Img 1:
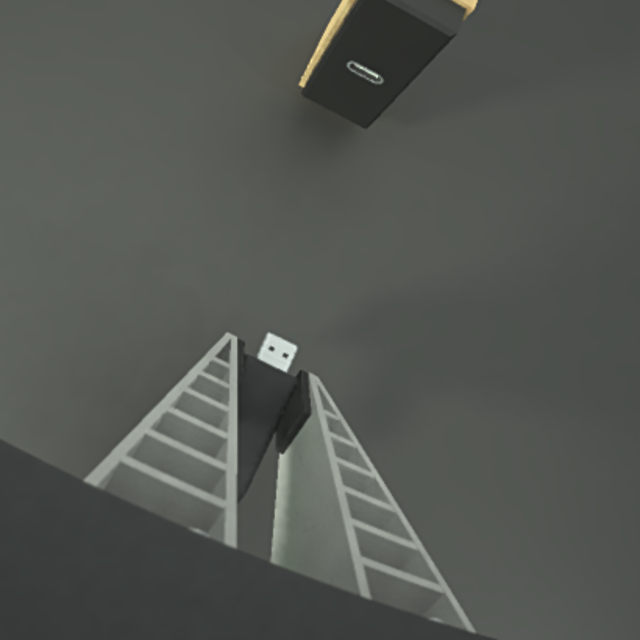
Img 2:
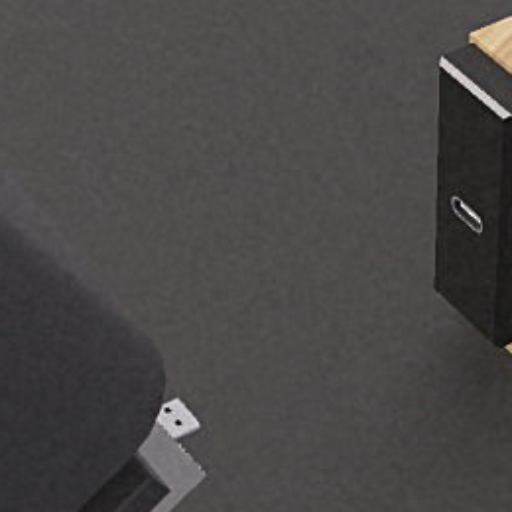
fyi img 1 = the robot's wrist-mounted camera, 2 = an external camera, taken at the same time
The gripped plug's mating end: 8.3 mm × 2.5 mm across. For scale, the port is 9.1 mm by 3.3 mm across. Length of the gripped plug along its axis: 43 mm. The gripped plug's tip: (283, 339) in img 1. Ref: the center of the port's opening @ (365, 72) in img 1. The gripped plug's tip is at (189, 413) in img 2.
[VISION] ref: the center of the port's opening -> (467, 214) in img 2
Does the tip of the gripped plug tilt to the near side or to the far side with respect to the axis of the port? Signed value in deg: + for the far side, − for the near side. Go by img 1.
0

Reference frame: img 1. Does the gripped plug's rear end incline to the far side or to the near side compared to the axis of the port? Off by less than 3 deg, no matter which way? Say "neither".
neither

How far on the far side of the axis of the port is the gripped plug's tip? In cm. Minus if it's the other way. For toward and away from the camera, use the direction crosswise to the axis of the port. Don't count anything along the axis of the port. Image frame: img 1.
+0.83

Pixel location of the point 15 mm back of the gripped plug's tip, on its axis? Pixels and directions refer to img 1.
(256, 397)

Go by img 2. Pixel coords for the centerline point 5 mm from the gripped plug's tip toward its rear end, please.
(165, 425)

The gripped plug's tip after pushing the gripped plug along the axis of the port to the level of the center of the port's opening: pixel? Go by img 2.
(495, 267)

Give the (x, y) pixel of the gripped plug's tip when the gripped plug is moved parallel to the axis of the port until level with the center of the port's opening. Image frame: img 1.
(388, 100)
